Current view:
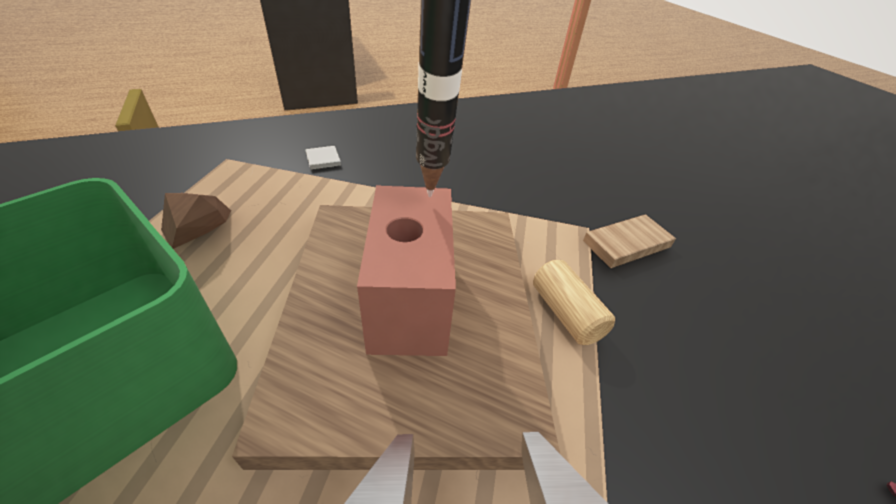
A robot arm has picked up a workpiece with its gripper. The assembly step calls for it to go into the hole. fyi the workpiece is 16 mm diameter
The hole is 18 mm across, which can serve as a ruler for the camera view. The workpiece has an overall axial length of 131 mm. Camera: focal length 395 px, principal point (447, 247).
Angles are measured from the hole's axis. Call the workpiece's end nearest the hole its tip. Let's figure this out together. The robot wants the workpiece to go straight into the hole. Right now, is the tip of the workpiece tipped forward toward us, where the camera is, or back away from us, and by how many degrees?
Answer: Back away from us, 15 degrees.

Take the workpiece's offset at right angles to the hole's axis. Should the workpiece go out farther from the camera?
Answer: No

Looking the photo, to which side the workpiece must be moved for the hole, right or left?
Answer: Left

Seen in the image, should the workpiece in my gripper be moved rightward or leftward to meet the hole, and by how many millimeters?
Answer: Leftward, 12.2 mm
